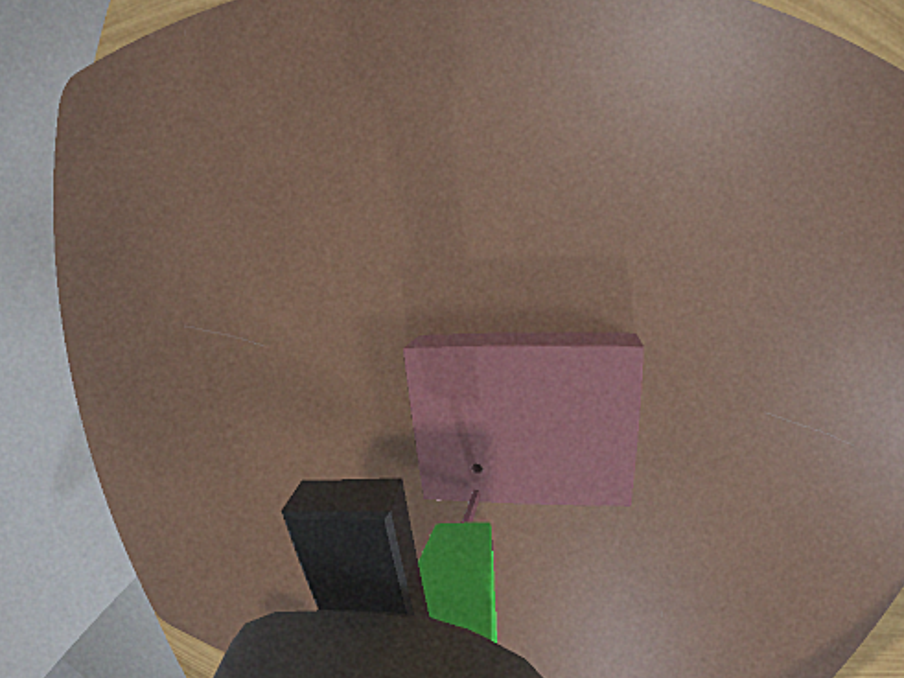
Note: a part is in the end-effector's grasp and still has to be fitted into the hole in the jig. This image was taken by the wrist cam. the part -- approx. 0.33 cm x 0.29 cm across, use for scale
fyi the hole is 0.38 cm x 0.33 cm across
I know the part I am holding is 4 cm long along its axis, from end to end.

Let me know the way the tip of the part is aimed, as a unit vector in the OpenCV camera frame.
[0.16, -0.42, 0.89]
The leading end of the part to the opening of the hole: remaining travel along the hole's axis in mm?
3 mm
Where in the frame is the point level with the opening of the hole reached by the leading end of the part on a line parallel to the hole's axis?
[478, 488]
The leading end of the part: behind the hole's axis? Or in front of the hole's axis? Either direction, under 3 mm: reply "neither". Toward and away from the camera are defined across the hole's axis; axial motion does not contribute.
behind
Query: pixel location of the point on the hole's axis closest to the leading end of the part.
[474, 472]
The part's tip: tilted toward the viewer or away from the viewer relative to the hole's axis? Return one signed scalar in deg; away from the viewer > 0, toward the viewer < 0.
0
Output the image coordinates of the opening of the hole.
[476, 468]
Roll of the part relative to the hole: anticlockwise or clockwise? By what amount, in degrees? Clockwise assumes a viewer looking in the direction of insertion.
Unclear from this view: probably between 30° clockwise and 21° anticlockwise. A closer look or another angle would help.
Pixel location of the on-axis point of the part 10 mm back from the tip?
[471, 509]
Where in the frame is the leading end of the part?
[477, 492]
